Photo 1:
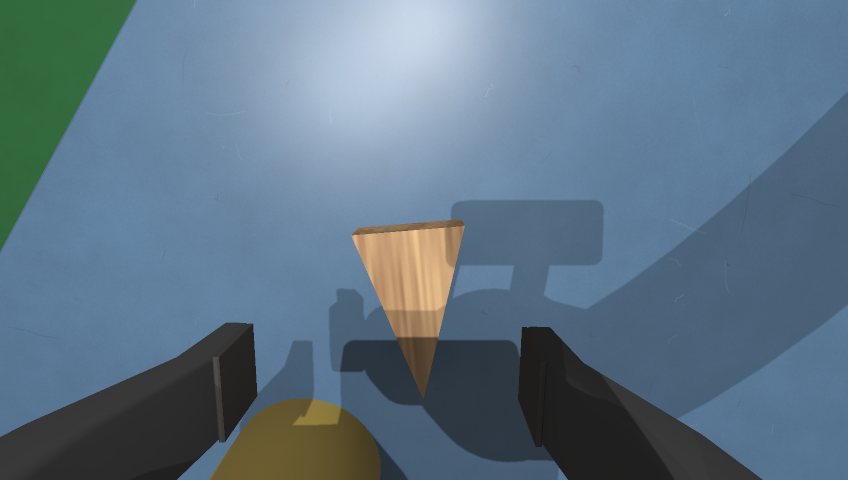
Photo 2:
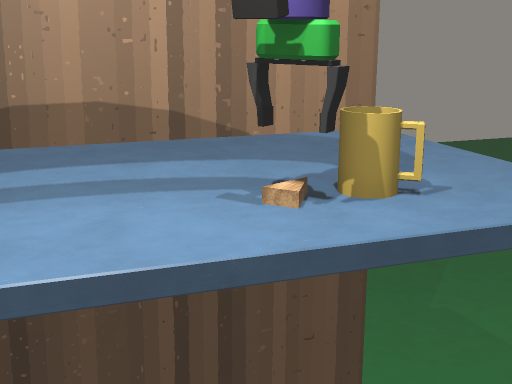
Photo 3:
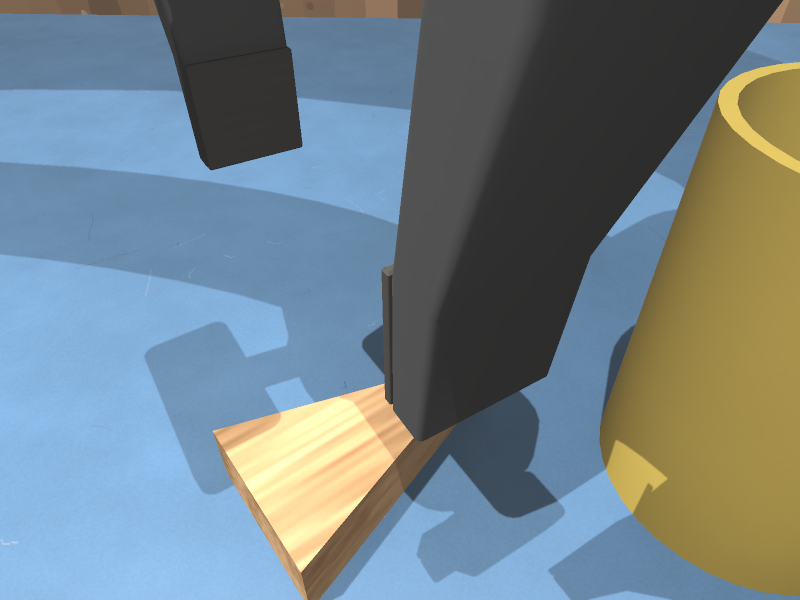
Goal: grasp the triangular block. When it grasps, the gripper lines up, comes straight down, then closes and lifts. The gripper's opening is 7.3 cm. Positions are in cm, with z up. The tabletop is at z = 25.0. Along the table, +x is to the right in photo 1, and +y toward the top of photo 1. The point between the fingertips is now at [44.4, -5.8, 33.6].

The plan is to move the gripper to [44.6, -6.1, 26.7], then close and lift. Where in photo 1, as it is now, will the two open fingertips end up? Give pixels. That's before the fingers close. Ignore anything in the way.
[319, 294] and [490, 296]

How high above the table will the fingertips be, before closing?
1.7 cm

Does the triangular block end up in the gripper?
Yes
